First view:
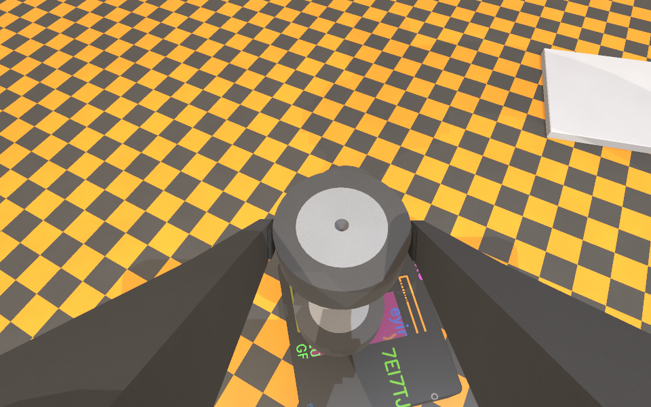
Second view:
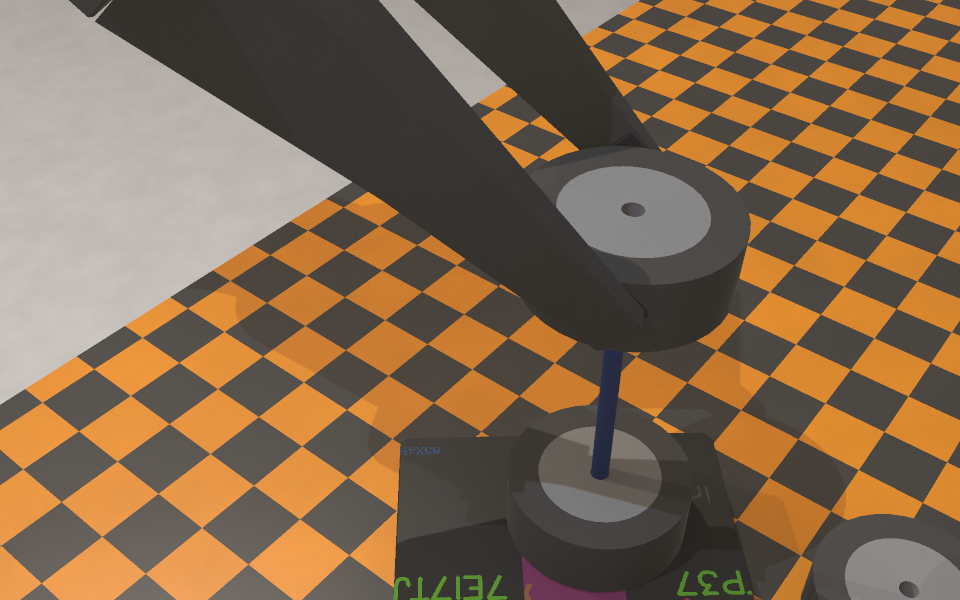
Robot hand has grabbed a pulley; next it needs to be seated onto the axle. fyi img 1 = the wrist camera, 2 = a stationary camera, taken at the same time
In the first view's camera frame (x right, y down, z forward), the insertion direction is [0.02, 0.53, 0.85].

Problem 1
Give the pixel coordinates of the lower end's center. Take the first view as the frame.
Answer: (340, 249)
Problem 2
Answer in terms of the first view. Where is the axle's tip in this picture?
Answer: (339, 270)
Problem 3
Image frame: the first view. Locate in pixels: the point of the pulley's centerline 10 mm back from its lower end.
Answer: (341, 237)
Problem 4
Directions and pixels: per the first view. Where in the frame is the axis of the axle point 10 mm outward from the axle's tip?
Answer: (340, 262)
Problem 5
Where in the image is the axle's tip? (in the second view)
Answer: (613, 348)
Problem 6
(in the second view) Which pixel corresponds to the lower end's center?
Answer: (622, 278)
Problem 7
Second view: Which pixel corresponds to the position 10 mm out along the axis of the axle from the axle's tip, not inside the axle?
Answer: (617, 319)
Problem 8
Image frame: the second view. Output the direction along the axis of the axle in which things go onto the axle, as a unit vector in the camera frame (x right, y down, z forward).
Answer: [0.00, 0.76, 0.65]
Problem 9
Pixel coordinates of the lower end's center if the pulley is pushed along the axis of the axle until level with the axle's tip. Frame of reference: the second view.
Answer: (614, 349)
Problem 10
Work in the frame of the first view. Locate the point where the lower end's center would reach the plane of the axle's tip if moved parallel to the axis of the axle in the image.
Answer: (340, 270)
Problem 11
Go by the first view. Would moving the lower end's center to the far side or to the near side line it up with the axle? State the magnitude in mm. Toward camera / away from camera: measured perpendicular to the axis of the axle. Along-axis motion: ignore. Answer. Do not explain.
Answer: 0.2 mm to the near side
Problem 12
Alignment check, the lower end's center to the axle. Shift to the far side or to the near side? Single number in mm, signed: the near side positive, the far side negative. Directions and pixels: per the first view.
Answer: +0.2
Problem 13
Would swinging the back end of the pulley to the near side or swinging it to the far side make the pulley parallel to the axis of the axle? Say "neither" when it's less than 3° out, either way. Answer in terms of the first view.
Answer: neither
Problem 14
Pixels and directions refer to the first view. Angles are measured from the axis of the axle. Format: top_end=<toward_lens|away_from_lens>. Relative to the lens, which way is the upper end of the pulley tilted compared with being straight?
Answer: top_end=away_from_lens
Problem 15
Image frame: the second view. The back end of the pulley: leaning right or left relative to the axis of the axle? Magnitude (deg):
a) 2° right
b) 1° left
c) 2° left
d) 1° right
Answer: a
